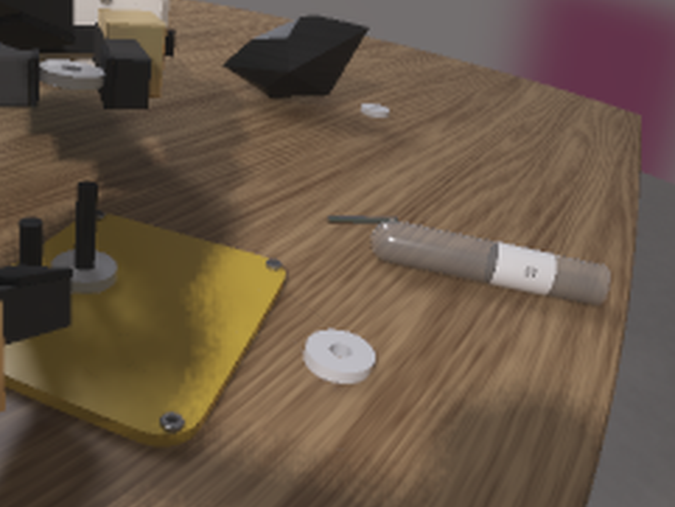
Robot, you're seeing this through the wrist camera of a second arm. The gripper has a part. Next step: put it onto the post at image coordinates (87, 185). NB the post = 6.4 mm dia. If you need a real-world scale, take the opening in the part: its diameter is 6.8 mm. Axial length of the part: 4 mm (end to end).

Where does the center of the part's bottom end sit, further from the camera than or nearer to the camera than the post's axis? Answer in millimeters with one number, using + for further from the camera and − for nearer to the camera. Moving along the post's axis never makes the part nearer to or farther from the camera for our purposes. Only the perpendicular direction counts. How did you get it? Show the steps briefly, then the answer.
Lower end at (70,81), post at (87,185)
Gap along the axis ≈ 26.2 mm
Pushed straight on, it lands at (67,158)
Its miss has a component of 25.9 px further from the camera
Scale that way ≈ 1.19 px/mm
Offset = 25.9 / 1.19 = 21.8 mm
Answer: 21.8
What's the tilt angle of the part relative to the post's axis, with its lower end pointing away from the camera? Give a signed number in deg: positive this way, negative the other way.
0
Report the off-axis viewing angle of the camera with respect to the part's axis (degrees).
76
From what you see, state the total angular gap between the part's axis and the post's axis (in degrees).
5
